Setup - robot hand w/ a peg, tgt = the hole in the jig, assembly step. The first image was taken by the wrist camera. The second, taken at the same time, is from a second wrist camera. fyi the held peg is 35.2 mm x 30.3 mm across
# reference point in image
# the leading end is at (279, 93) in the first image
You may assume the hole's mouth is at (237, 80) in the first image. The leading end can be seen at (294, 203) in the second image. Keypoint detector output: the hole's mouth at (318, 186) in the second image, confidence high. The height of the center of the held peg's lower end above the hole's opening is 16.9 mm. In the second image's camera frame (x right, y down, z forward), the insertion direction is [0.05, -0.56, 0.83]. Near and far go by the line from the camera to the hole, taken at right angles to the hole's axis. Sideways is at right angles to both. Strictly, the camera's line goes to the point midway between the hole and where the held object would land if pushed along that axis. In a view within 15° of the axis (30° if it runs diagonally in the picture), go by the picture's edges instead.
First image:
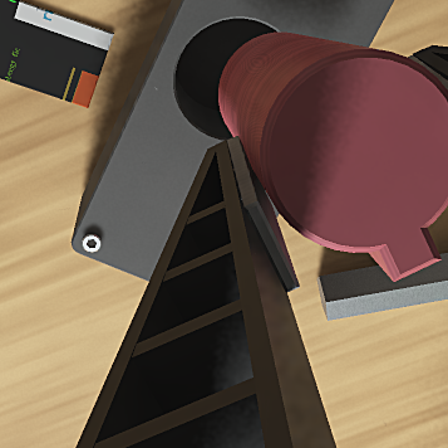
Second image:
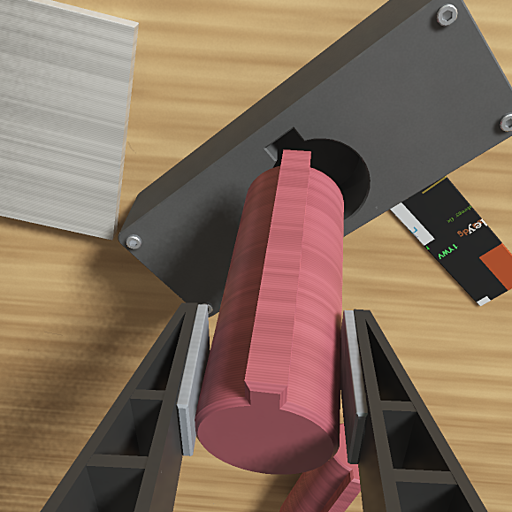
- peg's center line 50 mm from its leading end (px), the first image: (322, 123)
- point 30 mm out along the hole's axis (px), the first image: (250, 114)
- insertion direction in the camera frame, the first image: [-0.01, -0.29, 0.96]
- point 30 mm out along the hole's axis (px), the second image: (322, 234)
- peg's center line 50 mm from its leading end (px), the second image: (278, 330)
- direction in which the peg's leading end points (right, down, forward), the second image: [0.13, -0.67, 0.73]
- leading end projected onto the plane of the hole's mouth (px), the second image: (294, 178)
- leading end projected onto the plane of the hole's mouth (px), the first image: (269, 76)
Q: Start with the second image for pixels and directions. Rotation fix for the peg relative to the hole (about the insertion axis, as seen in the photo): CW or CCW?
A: CCW
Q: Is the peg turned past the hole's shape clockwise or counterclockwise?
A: clockwise
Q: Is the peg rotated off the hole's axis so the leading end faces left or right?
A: right
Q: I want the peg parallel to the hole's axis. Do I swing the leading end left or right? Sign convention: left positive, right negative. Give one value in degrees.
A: 5
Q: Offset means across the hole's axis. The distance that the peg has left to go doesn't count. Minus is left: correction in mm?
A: 7.9 mm
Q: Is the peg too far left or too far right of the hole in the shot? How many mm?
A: Left, 7.9 mm
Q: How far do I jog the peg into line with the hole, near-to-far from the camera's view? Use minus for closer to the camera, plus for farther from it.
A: +3.5 mm
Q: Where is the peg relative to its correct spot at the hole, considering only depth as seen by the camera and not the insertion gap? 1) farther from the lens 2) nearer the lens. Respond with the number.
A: 2
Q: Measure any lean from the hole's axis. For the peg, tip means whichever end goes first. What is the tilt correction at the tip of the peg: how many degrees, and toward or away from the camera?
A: 8° away from the camera
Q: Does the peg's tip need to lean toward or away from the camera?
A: It needs to lean away from the camera.
